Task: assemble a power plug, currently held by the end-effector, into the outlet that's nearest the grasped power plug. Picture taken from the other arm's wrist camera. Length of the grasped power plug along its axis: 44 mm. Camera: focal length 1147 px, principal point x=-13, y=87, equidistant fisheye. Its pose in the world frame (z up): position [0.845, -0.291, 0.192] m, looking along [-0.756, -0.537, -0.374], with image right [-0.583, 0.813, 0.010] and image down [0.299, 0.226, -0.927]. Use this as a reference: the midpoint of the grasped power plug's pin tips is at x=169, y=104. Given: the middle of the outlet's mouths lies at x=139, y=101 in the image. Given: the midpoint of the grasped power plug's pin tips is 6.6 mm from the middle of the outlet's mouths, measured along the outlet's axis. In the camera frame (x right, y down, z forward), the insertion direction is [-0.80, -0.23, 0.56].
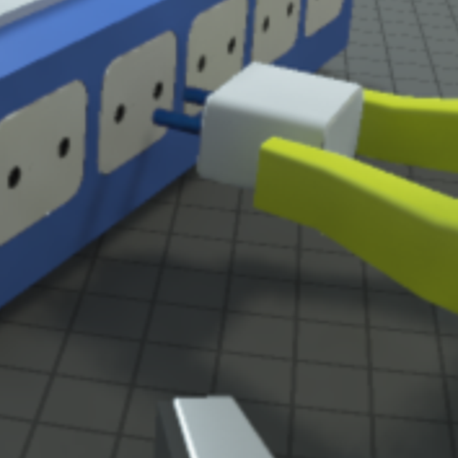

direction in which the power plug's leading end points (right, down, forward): [-0.85, -0.21, 0.49]
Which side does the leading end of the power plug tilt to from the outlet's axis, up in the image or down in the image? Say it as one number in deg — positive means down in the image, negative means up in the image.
+2
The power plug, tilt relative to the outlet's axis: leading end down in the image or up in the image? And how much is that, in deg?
2° down
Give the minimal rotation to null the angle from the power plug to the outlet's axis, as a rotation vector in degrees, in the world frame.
[0, 0, -5]
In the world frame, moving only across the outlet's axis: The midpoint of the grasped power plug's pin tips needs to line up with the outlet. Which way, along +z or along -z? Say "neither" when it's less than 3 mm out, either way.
neither
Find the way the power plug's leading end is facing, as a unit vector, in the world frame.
[0.06, -1.00, 0.00]
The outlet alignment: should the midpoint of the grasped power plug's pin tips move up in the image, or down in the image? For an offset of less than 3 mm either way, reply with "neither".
neither
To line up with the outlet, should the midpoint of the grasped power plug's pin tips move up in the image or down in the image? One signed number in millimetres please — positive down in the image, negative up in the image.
+1.4
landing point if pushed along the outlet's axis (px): x=146, y=98
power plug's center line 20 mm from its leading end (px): x=245, y=121
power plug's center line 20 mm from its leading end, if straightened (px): x=242, y=124
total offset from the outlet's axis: 3.7 mm
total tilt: 5°
